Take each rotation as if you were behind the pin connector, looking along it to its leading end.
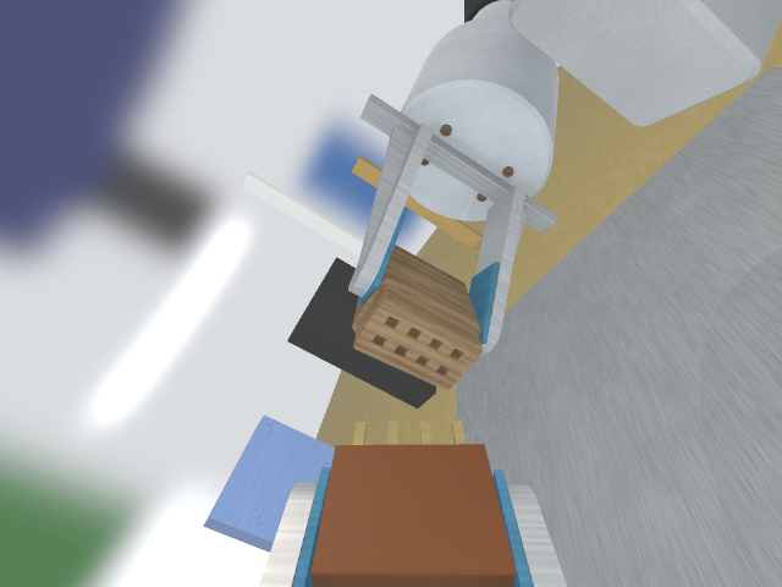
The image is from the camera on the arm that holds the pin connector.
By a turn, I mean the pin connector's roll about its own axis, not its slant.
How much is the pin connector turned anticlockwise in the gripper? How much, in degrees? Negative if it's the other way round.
0

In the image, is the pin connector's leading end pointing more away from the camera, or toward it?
away
